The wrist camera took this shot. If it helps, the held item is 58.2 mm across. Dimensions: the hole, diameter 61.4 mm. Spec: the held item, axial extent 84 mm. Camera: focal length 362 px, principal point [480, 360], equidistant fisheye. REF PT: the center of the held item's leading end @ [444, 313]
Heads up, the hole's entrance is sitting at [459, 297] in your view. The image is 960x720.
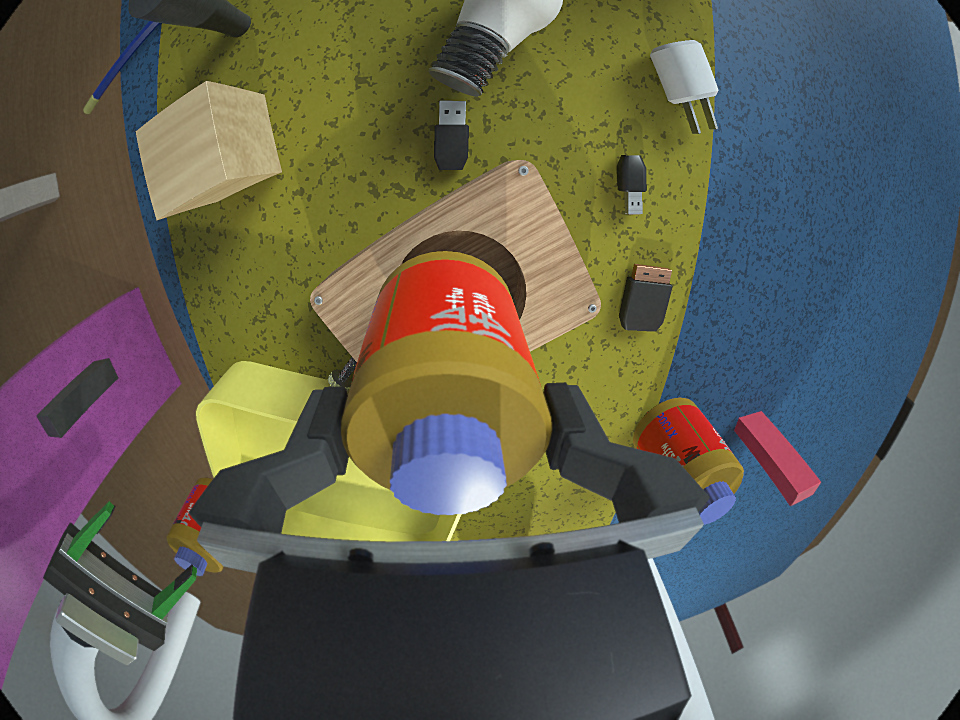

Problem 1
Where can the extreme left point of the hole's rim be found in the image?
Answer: [392, 295]

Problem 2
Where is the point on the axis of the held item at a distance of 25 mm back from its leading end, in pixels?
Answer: [444, 348]

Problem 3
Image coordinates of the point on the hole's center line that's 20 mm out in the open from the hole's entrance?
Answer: [460, 314]

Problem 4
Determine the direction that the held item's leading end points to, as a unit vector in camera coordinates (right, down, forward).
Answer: [-0.09, -0.61, 0.79]

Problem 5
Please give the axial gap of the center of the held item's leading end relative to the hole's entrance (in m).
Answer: 0.0133

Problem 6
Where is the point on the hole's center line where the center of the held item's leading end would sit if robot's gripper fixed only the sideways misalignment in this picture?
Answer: [459, 308]

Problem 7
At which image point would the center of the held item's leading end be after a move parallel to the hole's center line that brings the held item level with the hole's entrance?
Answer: [445, 302]

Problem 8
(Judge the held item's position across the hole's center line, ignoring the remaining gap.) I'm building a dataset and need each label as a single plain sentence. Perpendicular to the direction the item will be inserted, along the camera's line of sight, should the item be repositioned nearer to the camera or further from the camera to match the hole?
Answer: It should be repositioned nearer to the camera.

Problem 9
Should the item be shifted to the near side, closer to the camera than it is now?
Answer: Yes

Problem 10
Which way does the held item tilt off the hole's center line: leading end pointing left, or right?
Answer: left

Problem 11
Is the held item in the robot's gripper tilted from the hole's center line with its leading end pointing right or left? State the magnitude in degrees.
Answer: 2 deg left

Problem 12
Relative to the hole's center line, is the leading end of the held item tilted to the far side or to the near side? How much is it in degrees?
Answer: 7 deg to the near side

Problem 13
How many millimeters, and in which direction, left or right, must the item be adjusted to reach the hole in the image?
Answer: 6.5 mm, right

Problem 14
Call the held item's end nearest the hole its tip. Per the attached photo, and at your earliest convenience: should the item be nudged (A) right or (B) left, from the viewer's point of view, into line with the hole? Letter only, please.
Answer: A

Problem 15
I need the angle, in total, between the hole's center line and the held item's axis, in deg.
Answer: 7
